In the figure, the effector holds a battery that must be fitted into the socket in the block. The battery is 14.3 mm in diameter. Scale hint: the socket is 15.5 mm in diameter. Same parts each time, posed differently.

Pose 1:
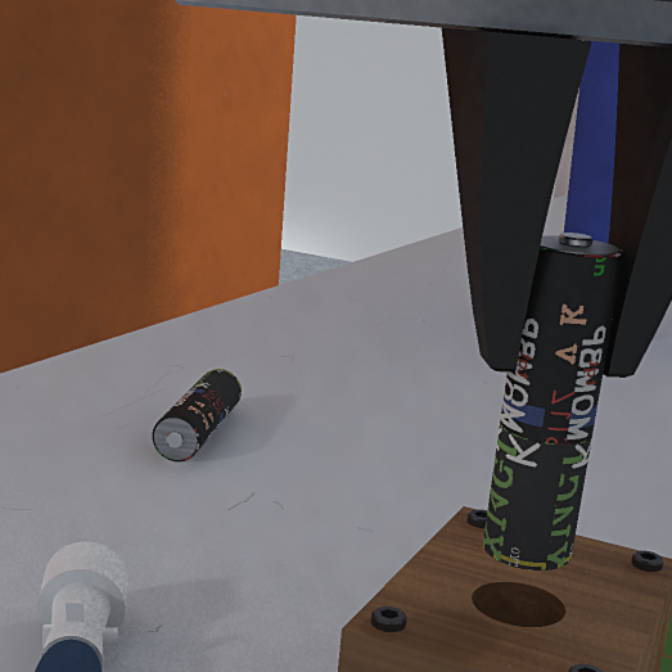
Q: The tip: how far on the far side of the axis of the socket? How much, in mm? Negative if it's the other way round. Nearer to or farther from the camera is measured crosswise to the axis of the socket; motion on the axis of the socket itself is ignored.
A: 0.0
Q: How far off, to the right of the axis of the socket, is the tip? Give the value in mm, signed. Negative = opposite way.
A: 0.0
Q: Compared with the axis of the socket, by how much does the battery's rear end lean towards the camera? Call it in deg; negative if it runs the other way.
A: 0

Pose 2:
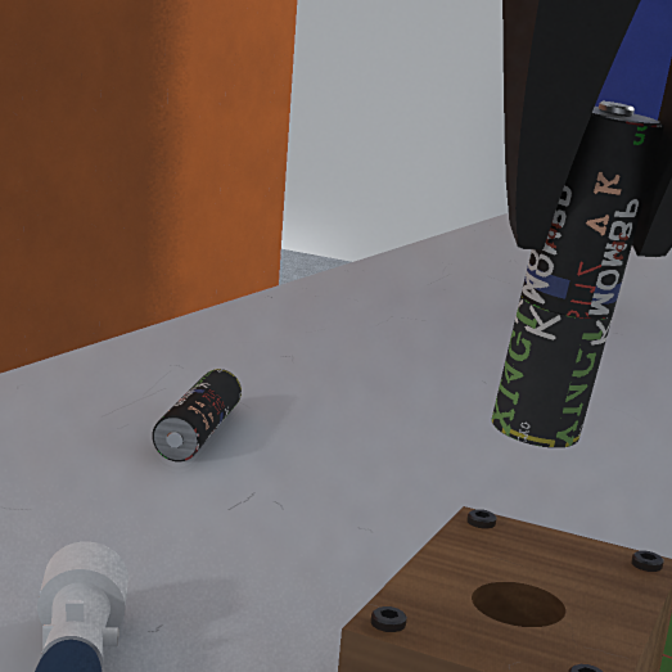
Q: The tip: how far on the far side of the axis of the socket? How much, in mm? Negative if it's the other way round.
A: 5.7
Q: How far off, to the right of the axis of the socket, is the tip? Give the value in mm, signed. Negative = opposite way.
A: -1.7
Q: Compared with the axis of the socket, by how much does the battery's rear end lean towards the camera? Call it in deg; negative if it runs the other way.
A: 2

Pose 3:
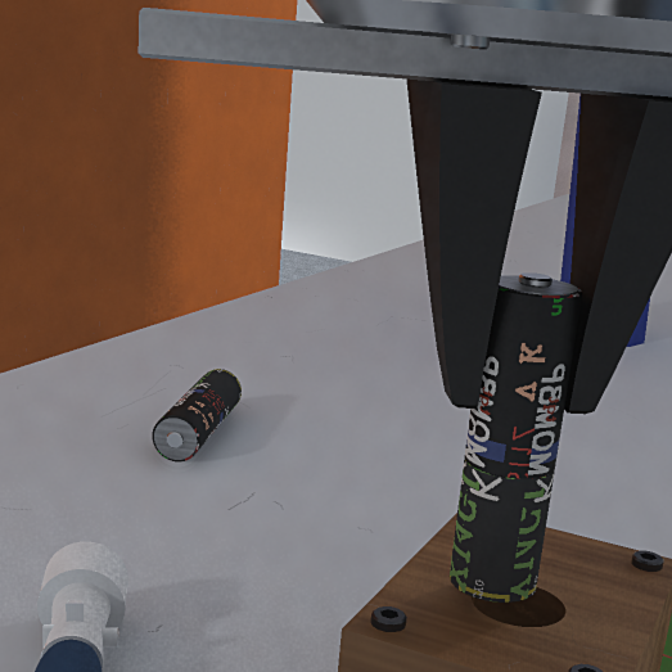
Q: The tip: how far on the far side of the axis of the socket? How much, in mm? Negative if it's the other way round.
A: 0.3
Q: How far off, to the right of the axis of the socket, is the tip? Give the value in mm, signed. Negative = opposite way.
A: -4.7
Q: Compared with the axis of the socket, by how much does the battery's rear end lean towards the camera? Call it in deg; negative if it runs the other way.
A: -1

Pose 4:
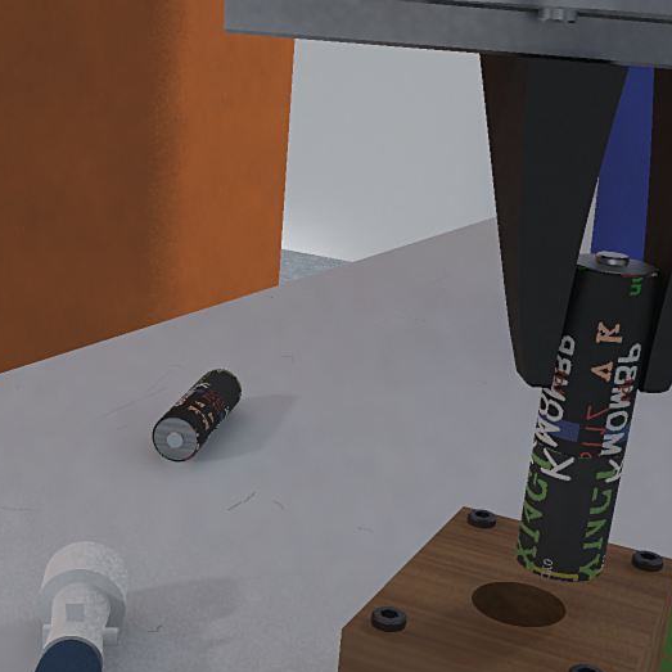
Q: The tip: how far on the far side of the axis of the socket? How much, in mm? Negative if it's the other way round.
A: 3.8
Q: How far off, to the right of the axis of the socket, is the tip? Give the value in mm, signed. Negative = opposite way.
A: 5.3
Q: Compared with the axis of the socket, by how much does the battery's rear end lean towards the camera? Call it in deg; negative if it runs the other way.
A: 0
